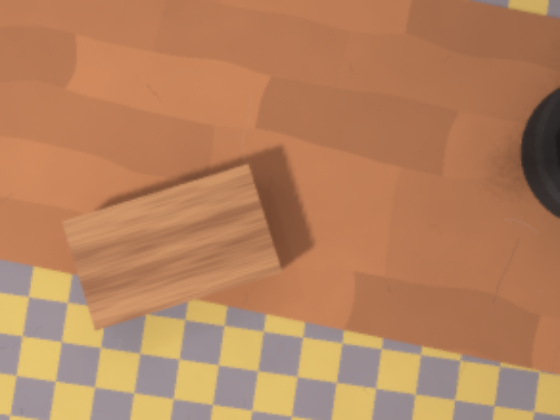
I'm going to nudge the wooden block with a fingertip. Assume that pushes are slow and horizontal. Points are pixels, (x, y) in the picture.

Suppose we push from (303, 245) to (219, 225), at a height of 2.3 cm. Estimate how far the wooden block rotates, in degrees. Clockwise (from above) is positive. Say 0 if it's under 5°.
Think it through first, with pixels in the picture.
In the picture, it goes mostly left.
The center of mass is at (174, 248).
The push's line passes above the center of mass.
Pushing left, above the center of mass, turns it counterclockwise.
Answer: -9
